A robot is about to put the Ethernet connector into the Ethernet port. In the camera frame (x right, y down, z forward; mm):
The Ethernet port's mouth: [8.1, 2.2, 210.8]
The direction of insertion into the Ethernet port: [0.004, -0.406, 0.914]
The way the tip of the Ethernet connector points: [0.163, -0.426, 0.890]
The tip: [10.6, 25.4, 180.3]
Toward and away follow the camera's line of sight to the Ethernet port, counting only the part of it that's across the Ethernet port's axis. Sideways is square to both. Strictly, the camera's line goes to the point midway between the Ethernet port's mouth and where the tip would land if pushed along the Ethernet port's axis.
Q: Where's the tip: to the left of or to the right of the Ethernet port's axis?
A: Right

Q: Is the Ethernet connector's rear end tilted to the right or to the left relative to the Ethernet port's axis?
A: Left

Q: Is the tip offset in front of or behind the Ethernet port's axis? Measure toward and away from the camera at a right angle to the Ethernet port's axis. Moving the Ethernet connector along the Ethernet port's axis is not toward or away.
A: Behind

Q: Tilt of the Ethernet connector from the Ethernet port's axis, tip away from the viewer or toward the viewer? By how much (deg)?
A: 1° toward
